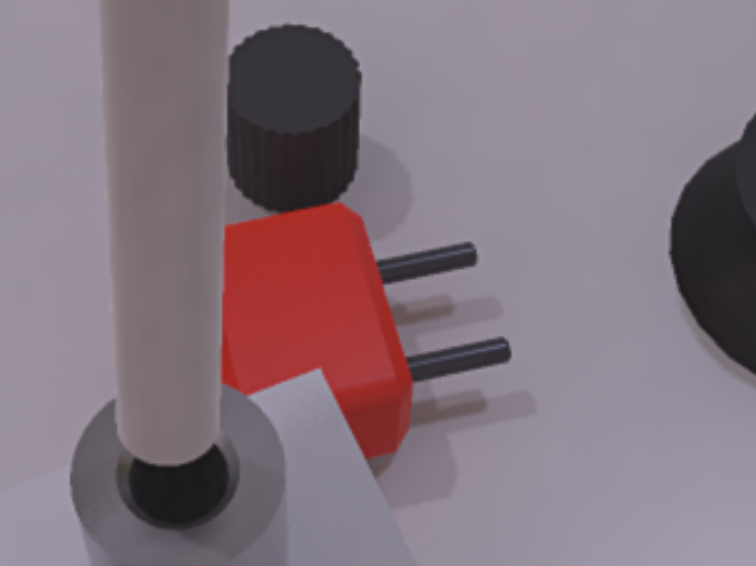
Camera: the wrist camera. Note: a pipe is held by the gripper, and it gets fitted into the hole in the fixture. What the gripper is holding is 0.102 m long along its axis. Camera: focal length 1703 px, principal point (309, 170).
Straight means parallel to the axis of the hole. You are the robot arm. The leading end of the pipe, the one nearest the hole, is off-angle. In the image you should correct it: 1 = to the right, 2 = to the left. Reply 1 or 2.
1

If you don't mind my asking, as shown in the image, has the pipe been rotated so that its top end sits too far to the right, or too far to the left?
Its top end sits 5° too far to the right.

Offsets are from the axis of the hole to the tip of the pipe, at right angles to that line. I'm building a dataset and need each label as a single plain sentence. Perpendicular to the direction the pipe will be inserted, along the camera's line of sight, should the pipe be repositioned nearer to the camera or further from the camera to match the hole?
It should be repositioned nearer to the camera.

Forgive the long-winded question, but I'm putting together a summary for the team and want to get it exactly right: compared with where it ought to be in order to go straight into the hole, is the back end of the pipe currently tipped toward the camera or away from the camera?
Away

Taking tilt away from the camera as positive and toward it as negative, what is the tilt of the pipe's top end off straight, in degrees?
+10°
